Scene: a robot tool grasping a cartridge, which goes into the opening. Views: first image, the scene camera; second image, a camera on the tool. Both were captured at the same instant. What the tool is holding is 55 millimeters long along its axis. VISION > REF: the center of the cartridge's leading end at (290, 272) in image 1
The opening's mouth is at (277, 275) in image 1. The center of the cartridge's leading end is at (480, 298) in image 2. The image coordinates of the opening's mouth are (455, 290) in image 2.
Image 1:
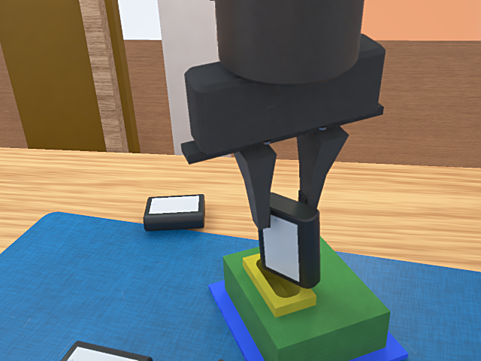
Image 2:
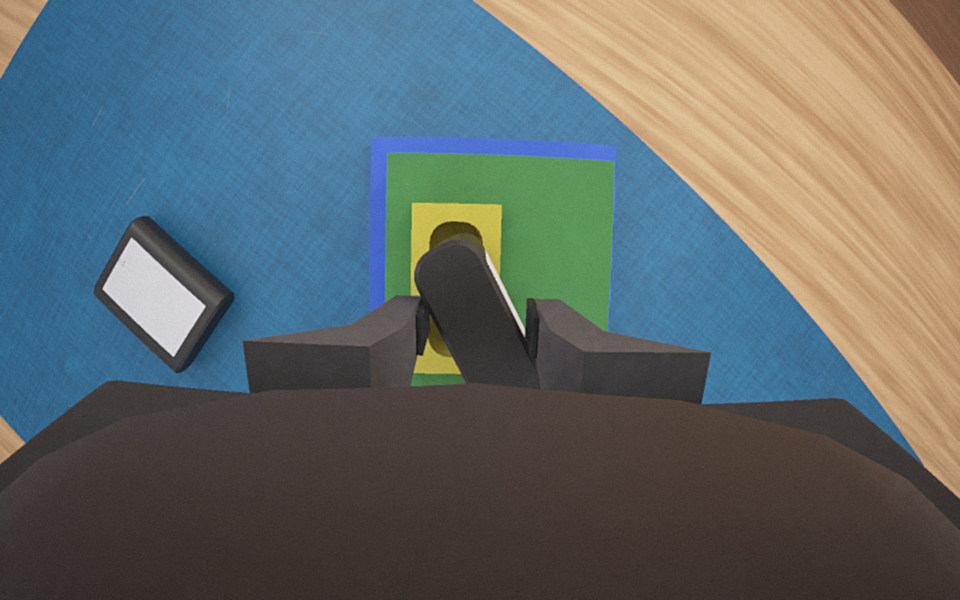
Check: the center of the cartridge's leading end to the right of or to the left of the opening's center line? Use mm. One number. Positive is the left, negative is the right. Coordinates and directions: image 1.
-8.5

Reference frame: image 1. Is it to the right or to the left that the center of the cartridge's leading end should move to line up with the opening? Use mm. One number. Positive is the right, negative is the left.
-8.5

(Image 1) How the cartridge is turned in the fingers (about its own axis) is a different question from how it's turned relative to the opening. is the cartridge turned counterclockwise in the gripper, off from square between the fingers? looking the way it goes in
yes

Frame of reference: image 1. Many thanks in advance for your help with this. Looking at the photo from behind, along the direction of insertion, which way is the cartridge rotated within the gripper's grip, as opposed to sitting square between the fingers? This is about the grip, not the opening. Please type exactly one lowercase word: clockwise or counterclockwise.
counterclockwise

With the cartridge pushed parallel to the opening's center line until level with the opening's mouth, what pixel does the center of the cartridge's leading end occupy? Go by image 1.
(289, 274)

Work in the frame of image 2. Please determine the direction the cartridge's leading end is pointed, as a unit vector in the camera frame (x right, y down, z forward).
[0.00, -0.15, 0.99]

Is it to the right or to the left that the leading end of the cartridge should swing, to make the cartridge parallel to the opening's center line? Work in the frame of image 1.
Left

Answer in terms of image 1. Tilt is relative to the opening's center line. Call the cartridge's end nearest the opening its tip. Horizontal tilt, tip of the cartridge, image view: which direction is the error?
Right

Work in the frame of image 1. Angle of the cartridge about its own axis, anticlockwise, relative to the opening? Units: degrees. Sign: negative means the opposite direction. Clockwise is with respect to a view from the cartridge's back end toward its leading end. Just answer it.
28

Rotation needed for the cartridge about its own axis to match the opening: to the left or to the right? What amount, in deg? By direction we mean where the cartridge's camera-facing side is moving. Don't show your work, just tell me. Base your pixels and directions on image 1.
28° left

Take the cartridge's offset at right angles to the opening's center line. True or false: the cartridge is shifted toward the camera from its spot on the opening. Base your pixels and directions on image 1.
False

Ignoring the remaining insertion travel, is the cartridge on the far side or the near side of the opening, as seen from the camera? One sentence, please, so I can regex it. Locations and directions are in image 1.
It is on the far side.

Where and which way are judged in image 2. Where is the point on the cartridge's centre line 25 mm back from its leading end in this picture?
(480, 311)

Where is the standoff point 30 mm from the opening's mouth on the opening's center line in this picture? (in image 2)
(456, 304)

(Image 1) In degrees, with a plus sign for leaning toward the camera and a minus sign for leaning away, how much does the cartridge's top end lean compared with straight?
+2°

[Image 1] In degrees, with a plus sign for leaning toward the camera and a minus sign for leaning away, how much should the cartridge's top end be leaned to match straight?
-2°

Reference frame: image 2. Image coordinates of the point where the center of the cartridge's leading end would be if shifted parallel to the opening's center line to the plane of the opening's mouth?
(480, 297)

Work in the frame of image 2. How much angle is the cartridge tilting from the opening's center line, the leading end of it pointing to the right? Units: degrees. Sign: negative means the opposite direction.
3

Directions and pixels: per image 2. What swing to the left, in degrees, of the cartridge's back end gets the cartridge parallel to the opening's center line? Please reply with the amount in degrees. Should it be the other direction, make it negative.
-3
